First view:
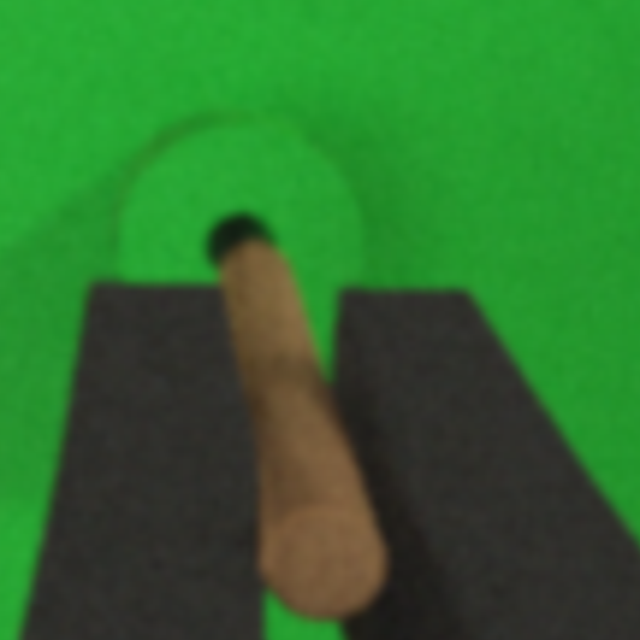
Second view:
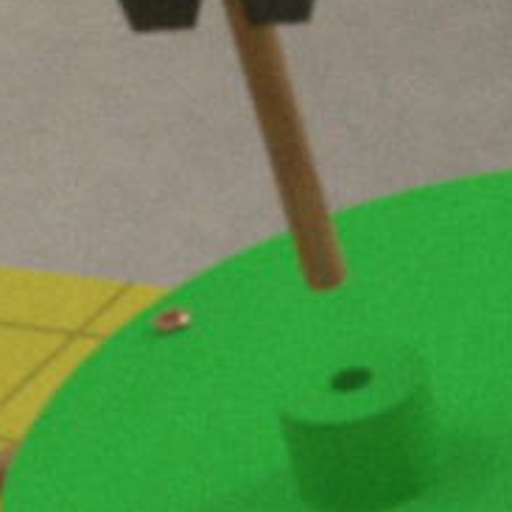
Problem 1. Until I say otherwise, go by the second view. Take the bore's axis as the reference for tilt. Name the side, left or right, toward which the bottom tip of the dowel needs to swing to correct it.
left
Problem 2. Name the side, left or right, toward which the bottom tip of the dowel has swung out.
right
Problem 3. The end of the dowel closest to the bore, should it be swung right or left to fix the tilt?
It should be swung left.
